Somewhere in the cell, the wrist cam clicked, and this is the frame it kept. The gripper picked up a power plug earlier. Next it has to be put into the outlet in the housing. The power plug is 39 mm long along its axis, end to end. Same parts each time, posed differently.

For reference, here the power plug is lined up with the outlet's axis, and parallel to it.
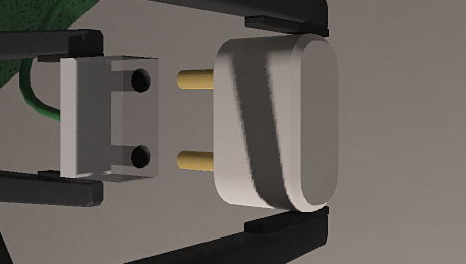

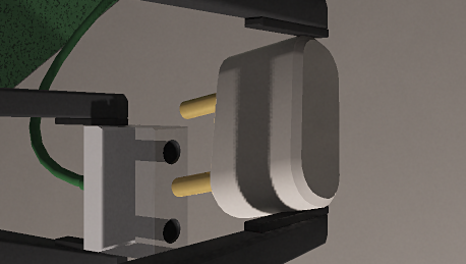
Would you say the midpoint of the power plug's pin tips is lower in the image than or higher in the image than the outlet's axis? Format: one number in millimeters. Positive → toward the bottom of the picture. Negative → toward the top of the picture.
-10.3
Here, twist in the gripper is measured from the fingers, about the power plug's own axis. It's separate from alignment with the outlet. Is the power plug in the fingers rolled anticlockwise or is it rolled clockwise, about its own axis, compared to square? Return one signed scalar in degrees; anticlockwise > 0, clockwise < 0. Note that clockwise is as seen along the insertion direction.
-20
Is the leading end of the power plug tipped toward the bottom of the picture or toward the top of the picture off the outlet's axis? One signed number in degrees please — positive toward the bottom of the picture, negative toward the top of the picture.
11
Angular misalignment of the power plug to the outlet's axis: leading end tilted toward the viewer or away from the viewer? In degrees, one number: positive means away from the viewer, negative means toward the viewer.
2
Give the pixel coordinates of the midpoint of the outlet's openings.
[171, 191]
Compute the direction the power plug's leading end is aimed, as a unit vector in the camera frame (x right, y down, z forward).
[-0.86, 0.20, 0.47]

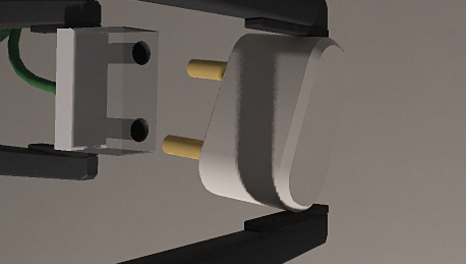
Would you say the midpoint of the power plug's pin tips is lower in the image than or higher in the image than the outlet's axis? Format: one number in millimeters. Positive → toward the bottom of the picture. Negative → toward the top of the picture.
2.9
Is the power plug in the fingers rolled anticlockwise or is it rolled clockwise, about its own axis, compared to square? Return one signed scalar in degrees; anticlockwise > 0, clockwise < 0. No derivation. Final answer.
-19
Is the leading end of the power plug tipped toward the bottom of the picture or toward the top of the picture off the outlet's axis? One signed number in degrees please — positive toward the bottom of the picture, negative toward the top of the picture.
-4
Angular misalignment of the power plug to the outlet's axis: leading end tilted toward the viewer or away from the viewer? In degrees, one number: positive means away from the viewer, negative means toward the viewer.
1
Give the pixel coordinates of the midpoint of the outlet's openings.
[140, 91]
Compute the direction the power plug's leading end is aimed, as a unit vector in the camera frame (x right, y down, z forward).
[-0.87, -0.10, 0.48]

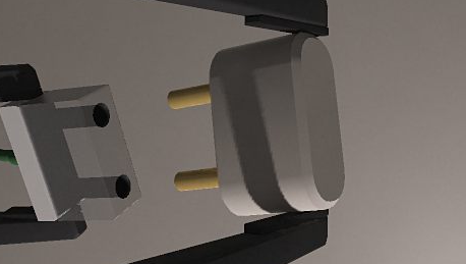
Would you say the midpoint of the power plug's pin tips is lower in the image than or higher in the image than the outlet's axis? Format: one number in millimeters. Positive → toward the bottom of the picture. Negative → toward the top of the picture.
-1.6
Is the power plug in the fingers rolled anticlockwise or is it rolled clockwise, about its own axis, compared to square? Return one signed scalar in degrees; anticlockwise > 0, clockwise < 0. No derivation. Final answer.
-2
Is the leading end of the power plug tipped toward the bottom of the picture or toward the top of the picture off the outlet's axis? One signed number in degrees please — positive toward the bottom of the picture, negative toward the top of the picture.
4
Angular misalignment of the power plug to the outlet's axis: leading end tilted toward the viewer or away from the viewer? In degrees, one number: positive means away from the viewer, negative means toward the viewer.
7
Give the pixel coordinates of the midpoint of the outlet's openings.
[112, 151]
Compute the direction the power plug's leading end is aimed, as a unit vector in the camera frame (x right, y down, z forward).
[-0.89, 0.14, 0.43]

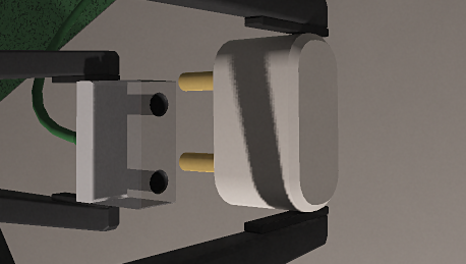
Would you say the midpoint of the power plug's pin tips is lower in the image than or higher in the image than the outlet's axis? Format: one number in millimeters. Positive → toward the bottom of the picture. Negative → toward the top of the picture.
-5.5
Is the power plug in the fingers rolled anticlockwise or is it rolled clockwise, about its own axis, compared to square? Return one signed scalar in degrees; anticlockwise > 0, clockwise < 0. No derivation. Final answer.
0
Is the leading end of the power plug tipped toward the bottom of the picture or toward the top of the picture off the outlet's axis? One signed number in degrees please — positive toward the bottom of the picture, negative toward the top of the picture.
1
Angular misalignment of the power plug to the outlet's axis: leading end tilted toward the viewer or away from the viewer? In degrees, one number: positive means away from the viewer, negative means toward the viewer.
1
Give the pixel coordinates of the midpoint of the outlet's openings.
[159, 143]
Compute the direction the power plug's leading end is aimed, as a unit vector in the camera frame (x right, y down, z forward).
[-0.85, 0.02, 0.53]

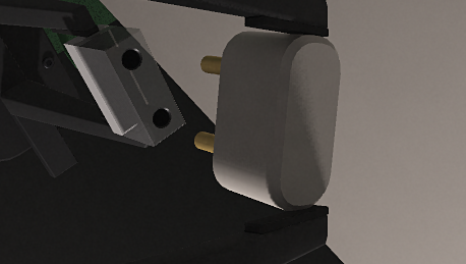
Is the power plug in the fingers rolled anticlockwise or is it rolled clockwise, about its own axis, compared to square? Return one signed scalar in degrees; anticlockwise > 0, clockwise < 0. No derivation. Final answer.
-1
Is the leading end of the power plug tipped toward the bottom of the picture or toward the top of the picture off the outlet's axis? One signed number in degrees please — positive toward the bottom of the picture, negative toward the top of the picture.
1
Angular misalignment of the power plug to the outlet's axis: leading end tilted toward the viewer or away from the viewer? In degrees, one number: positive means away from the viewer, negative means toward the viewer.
1
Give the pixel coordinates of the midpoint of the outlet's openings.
[147, 89]
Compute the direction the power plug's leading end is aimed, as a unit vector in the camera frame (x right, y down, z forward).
[-0.72, -0.12, 0.69]

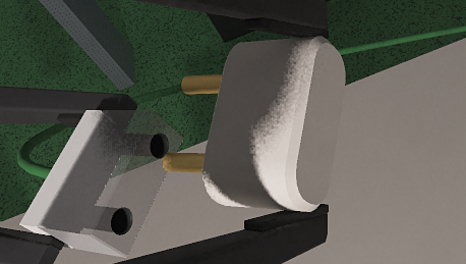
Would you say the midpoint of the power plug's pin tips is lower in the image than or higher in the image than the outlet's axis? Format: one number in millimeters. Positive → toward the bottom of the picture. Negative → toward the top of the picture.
-13.9
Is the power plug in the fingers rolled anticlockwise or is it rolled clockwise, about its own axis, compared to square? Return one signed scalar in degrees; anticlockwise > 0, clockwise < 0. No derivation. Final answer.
-21
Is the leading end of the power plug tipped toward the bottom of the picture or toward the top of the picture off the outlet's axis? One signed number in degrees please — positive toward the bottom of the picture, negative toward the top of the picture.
1
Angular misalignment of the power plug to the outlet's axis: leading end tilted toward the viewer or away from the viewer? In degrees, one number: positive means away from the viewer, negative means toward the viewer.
-2
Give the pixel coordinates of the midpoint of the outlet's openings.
[141, 182]
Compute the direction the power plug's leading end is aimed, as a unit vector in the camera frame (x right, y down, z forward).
[-0.89, 0.02, 0.46]

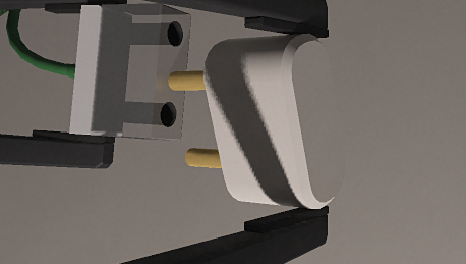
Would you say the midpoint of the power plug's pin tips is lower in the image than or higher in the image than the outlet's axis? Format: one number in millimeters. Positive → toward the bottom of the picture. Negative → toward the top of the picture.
10.6
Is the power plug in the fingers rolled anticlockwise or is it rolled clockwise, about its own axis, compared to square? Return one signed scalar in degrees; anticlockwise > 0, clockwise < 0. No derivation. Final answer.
17
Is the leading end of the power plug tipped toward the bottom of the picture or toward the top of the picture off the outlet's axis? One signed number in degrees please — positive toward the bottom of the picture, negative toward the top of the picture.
2
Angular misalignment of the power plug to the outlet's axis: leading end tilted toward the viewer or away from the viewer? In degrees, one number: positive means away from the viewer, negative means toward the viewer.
9
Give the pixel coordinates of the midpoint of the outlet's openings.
[172, 74]
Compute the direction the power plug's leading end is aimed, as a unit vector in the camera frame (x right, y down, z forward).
[-0.86, 0.00, 0.51]
